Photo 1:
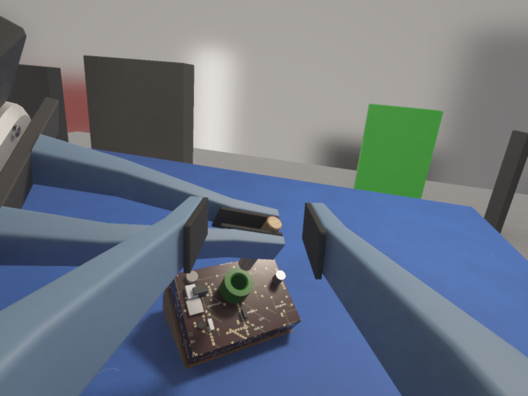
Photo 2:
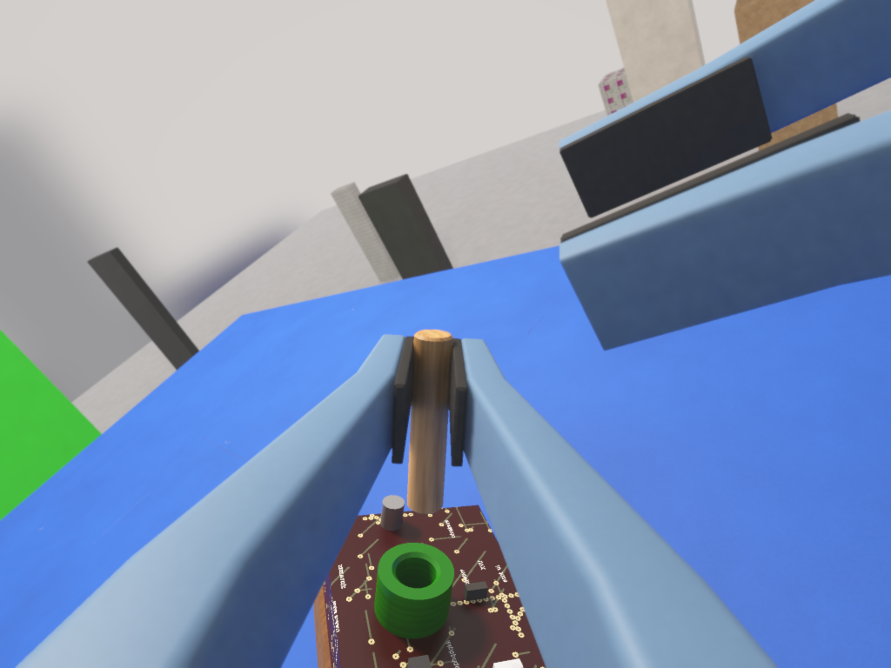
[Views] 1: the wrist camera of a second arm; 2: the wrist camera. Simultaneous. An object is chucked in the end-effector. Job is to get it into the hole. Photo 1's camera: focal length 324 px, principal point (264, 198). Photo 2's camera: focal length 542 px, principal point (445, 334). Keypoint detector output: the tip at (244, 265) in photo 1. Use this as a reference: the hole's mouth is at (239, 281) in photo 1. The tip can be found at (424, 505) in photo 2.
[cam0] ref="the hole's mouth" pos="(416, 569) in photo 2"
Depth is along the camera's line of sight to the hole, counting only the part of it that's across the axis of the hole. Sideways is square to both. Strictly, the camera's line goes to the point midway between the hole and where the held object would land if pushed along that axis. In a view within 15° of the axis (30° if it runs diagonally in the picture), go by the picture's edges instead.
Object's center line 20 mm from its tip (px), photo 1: (257, 246)
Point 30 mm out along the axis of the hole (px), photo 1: (253, 259)
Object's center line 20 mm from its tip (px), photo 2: (428, 428)
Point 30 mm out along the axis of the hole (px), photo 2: (428, 470)
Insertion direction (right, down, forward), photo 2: [-0.12, 0.94, 0.33]
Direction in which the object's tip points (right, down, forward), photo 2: [-0.06, 0.97, 0.25]
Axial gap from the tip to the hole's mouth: 22.3 mm
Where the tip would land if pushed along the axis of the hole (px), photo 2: (415, 578)
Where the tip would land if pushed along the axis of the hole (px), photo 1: (234, 281)
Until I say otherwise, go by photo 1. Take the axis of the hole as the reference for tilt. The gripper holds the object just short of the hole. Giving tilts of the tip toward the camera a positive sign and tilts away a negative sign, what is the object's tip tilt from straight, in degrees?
+5°
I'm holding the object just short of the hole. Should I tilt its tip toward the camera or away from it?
Away from the camera.
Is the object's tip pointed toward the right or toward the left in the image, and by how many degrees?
Toward the left, 2°
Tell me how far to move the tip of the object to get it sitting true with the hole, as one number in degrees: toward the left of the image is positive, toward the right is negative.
-2°
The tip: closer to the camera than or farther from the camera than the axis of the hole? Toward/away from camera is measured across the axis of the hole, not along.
Closer
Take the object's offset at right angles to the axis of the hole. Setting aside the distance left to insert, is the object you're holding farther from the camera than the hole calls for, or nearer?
Nearer
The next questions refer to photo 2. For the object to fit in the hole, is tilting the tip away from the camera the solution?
Yes
